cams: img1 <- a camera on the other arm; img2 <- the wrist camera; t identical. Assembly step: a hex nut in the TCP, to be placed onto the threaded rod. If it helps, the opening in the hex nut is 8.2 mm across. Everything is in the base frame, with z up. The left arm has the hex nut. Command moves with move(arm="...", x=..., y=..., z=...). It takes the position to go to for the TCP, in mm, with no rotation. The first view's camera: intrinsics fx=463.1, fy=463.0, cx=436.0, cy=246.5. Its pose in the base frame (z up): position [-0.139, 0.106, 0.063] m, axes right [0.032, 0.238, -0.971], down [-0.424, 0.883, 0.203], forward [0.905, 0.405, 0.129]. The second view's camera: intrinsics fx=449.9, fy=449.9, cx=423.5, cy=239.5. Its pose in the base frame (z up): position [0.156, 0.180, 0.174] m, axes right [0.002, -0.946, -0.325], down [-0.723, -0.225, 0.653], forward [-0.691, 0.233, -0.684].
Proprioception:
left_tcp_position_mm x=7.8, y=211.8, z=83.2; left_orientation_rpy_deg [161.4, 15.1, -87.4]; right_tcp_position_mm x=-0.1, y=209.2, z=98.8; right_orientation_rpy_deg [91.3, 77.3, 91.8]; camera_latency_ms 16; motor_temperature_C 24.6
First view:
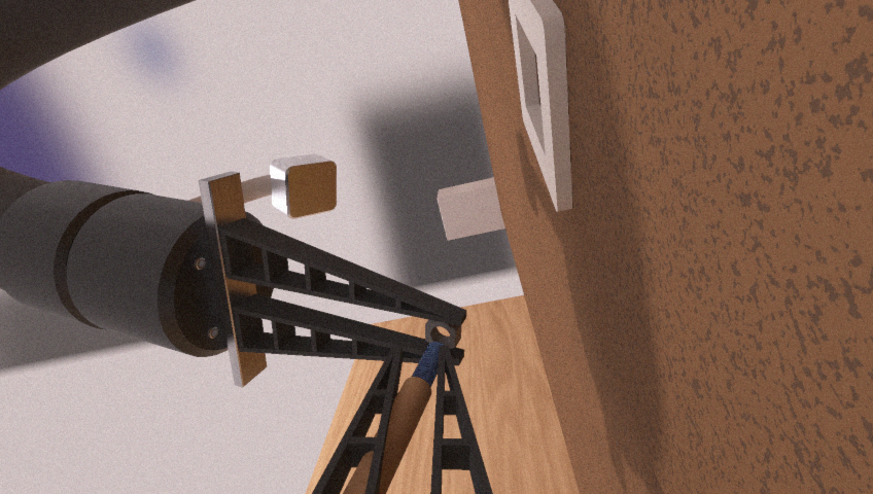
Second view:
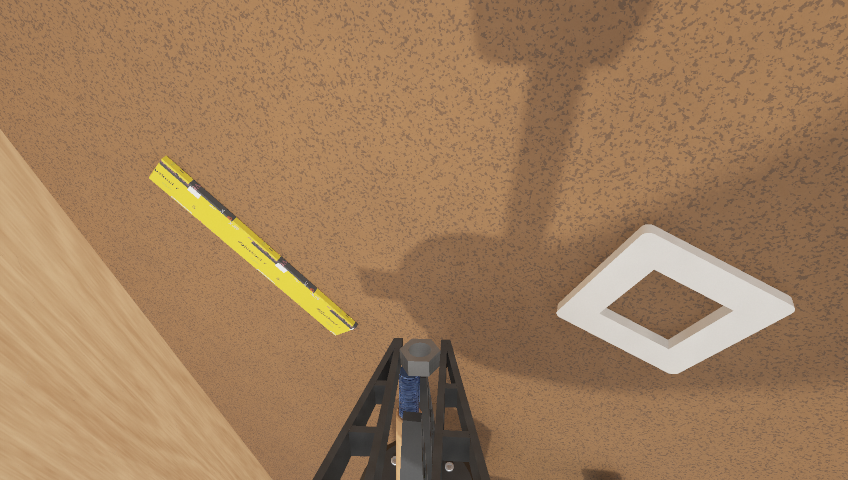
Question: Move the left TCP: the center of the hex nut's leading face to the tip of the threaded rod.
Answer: move(arm="left", x=4.5, y=215.4, z=85.1)
